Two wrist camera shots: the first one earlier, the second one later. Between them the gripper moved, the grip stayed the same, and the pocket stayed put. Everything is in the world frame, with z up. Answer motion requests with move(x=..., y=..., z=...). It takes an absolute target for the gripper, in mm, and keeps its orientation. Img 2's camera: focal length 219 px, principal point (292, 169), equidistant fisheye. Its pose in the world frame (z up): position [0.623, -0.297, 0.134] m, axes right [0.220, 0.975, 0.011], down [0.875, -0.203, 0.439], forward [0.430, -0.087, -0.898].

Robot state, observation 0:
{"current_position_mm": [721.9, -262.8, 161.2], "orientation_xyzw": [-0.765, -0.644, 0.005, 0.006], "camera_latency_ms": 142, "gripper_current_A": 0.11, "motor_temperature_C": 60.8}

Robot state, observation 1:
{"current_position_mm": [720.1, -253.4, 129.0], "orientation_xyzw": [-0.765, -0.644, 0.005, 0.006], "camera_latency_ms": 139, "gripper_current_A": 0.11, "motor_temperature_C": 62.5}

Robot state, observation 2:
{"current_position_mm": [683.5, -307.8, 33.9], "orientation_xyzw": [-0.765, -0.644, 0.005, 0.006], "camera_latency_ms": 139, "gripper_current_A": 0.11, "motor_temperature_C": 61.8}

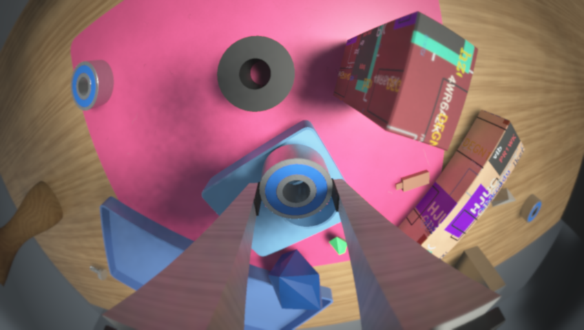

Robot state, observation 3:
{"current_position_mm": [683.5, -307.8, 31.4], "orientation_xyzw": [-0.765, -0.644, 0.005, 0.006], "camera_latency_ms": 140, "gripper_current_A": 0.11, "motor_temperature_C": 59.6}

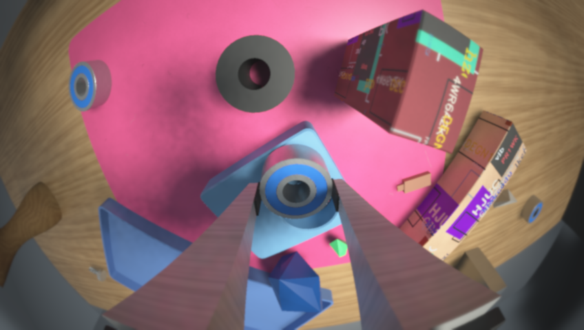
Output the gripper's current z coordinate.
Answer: 31.4 mm

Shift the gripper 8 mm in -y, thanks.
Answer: move(x=683.5, y=-315.8, z=31.4)
